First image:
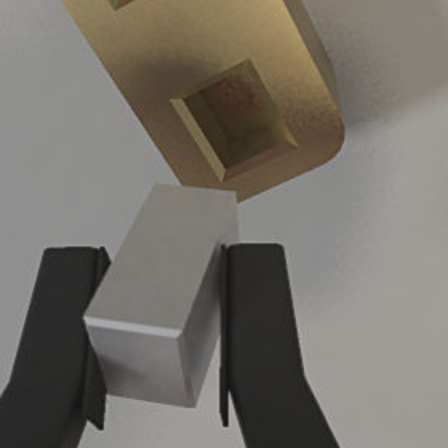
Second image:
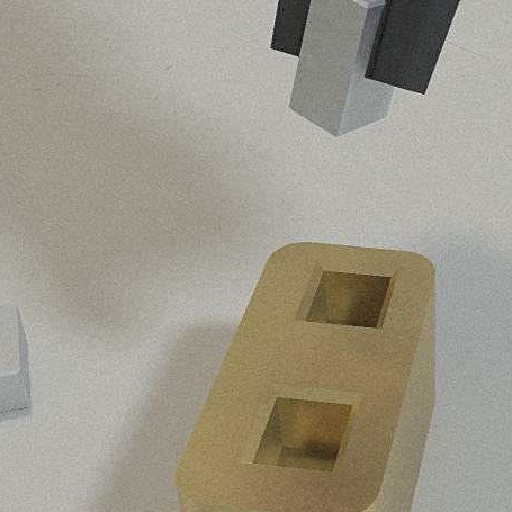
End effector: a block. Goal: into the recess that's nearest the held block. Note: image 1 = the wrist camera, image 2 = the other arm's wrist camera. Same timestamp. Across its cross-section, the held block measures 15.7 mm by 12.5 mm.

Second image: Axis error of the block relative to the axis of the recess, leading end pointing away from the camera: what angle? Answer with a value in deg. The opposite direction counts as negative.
-2
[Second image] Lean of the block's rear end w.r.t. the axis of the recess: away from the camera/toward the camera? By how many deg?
away, 2°
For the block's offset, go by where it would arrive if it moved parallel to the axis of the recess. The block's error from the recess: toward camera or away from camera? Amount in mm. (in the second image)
Toward camera, 3.1 mm.
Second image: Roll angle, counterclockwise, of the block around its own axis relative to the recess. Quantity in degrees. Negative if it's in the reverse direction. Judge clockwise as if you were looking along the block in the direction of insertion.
-27
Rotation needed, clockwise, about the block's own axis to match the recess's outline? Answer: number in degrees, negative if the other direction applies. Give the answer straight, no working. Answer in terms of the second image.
-27
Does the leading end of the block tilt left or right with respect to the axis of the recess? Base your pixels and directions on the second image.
left
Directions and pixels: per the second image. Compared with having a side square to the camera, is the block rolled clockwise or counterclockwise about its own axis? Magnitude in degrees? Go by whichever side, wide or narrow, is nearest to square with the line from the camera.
clockwise, 33°
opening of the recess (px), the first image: x=234, y=123
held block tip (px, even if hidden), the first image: x=200, y=224
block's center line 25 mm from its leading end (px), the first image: x=147, y=351
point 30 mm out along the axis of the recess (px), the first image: x=223, y=187
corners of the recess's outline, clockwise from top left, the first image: x=180, y=102, x=245, y=69, x=287, y=144, x=224, y=173
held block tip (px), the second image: x=337, y=115
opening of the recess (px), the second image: x=348, y=292
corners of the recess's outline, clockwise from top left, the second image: x=323, y=264, x=391, y=270, x=375, y=322, x=304, y=315
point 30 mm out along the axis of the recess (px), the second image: x=342, y=179
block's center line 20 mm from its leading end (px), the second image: x=359, y=22
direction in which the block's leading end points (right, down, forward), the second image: [-0.26, 0.77, 0.58]
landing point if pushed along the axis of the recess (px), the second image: x=348, y=301
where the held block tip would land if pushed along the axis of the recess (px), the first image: x=225, y=113
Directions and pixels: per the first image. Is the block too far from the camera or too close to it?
Too close to the camera, by 1.9 mm.
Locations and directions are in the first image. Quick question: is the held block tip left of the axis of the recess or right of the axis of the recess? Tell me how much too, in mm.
left, 2.4 mm
